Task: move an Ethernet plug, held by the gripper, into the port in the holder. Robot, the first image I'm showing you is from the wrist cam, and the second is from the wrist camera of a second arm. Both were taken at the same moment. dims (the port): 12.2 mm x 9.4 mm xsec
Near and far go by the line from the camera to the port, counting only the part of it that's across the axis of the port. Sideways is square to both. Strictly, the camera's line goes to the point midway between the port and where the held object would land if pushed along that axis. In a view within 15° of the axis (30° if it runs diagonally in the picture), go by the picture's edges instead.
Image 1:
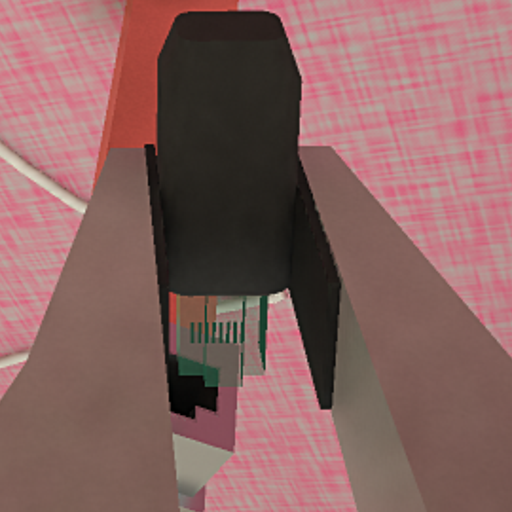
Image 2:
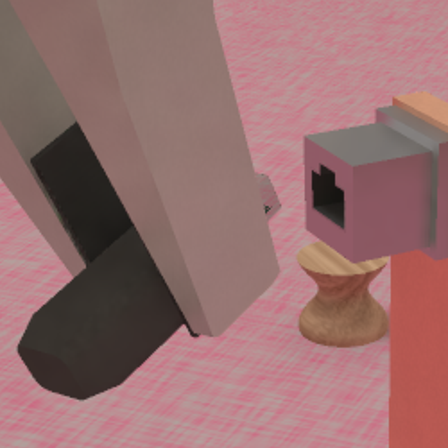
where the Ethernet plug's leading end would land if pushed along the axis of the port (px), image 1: (181, 408)
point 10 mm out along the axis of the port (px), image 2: (277, 209)
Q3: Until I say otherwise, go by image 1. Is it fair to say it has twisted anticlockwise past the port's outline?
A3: Yes
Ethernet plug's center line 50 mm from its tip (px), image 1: (229, 30)
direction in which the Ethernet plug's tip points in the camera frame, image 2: [0.58, -0.68, 0.45]
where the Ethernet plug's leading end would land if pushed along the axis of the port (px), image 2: (326, 173)
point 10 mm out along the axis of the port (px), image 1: (205, 346)
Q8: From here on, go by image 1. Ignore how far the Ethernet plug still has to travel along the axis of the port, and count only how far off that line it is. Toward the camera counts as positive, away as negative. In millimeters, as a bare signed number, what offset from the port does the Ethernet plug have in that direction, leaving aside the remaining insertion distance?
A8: 3.8
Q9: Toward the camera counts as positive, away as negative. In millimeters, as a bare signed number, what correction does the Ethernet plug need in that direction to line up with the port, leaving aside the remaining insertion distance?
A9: -3.8
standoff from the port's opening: 14.5 mm
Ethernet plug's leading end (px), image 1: (219, 360)
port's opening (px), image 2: (328, 199)
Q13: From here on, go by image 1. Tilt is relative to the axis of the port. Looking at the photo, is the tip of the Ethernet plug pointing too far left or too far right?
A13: It's pointing too far right.
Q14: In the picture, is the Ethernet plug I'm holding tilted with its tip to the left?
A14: No
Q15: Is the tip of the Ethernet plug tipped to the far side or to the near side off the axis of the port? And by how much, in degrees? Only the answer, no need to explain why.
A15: near side, 7°
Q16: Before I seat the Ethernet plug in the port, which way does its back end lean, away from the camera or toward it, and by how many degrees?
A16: Away from the camera, by 7 degrees.
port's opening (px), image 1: (180, 378)
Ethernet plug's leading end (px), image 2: (252, 187)
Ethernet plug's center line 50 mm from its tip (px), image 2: (53, 370)
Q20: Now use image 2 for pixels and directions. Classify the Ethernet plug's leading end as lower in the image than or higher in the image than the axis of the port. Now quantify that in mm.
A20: higher, 4.5 mm
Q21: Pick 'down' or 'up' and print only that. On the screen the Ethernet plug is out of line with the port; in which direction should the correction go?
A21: down
